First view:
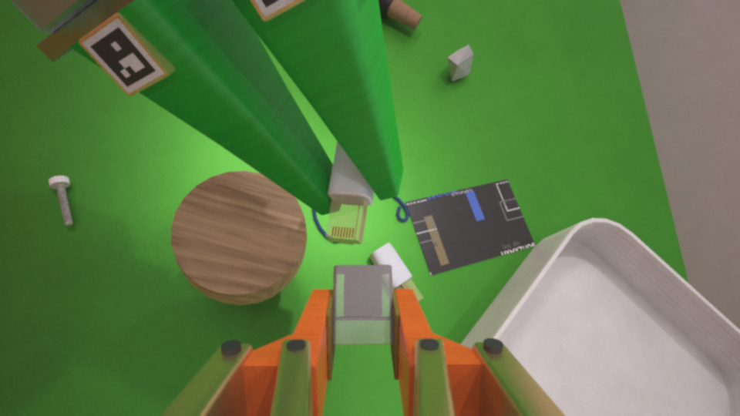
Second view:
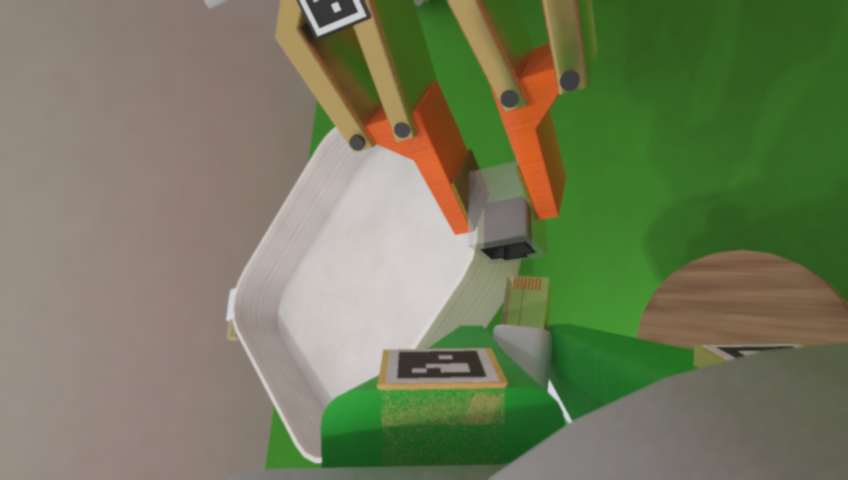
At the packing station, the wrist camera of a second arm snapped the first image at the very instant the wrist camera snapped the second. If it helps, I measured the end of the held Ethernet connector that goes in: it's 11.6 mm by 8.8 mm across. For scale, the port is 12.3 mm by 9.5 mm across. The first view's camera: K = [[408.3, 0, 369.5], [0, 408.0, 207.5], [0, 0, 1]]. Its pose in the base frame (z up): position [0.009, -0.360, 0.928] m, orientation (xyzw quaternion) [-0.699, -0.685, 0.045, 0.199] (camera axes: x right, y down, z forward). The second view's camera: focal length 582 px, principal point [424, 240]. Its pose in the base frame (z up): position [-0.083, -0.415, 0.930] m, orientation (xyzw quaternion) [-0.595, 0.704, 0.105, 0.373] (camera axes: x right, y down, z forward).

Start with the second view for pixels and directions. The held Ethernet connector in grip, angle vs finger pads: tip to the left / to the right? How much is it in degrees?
right, 11 degrees

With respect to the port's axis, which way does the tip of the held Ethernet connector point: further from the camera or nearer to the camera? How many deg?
nearer, 1 degree

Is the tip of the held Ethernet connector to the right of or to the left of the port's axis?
right

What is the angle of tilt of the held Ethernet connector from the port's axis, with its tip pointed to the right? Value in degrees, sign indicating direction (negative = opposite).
+8

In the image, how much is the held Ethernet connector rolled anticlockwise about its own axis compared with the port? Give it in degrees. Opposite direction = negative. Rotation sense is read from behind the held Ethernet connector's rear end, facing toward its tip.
-11

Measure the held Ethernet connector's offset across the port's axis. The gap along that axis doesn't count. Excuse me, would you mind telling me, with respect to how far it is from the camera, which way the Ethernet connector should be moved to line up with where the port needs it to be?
Farther from the camera

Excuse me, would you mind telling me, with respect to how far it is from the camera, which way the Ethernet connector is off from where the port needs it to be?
Too near the camera
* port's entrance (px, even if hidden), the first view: [362, 269]
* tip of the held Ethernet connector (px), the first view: [343, 240]
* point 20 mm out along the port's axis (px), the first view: [362, 213]
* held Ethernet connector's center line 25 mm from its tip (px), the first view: [354, 174]
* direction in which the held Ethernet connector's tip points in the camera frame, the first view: [-0.13, 0.95, -0.29]
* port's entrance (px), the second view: [508, 250]
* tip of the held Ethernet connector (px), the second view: [530, 279]
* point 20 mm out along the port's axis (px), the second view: [509, 317]
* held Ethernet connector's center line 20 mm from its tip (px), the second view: [521, 349]
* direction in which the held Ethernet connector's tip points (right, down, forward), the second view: [0.18, -0.92, 0.35]
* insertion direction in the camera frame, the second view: [0.04, -0.92, 0.39]
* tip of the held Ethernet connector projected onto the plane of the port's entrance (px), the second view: [528, 246]
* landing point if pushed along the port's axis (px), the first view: [343, 269]
